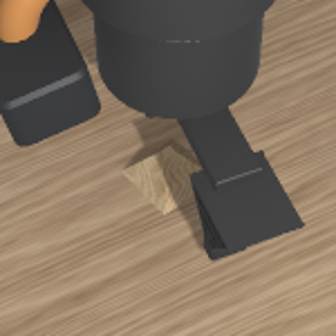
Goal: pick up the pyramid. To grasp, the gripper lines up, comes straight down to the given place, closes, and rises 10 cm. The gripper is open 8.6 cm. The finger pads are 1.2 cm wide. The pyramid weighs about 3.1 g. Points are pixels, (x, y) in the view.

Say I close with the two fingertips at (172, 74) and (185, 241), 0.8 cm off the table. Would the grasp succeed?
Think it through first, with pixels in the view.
Way in: clear.
The fingers overlap it by 0.8 cm from their tips.
They meet a corner or a slope.
That's too steep for friction to hold.
Answer: No.
